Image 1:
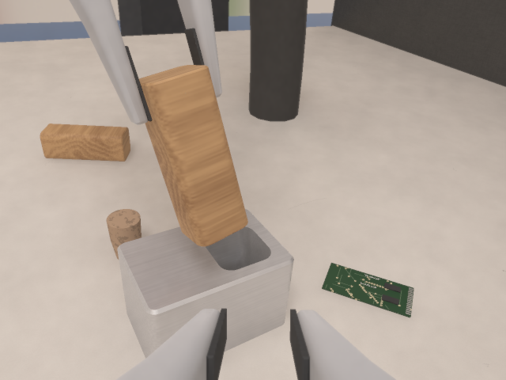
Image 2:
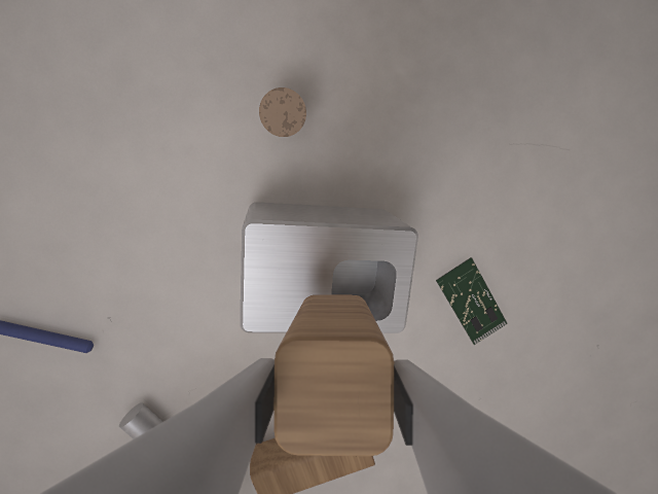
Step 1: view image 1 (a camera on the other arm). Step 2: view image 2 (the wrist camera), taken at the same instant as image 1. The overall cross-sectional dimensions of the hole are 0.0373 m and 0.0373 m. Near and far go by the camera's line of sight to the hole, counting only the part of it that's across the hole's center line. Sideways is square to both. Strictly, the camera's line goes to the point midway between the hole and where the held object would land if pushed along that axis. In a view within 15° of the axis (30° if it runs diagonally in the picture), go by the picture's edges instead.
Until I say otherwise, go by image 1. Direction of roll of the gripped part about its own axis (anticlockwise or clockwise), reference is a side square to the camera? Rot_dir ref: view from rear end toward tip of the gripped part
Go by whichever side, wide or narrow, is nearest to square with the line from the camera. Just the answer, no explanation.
anticlockwise
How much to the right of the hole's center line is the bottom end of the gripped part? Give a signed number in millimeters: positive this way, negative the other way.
-14.4
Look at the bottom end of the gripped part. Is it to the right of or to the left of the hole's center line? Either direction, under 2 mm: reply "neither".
left
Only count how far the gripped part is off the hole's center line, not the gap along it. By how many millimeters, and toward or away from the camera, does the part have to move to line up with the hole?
17.4 mm away from the camera.
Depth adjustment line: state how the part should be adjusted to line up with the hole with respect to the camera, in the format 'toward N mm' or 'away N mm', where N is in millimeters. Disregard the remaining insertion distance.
away 17.4 mm
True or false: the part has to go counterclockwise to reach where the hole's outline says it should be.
False.
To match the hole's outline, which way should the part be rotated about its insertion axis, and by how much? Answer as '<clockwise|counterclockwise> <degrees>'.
clockwise 3.2
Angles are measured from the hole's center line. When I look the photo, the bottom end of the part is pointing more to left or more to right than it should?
right
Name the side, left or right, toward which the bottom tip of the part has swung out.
right
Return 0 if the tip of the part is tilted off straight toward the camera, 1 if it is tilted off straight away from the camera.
0
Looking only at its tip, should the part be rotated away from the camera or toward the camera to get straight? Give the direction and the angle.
Away from the camera, 8.1°
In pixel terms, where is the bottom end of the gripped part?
(214,227)
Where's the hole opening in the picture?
(237,247)
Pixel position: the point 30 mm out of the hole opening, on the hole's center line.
(239,209)
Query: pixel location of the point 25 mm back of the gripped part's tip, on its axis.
(203,189)
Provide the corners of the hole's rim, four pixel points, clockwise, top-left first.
(199,238), (247,224), (276,255), (225,274)
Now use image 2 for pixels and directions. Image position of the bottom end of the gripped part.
(334,327)
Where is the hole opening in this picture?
(363,291)
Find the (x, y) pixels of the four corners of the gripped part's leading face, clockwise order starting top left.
(303,296), (365,296), (365,358), (303,358)
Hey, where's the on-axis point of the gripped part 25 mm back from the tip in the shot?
(334,339)
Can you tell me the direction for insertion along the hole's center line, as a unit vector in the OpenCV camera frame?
[-0.14, -0.27, 0.95]
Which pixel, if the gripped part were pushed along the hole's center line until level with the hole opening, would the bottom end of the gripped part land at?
(326,304)
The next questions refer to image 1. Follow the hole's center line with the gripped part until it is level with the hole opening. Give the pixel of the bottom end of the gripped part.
(214,264)
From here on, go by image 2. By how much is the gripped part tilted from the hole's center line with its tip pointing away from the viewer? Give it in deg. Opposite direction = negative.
17.4
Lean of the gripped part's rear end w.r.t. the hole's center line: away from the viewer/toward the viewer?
toward
